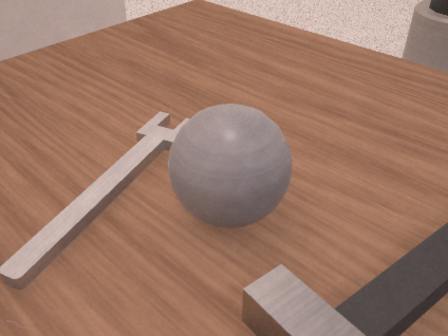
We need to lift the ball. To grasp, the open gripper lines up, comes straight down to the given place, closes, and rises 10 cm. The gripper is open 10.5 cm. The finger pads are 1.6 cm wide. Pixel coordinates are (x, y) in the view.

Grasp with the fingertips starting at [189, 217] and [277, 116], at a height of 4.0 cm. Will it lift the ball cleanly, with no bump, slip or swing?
Yes.
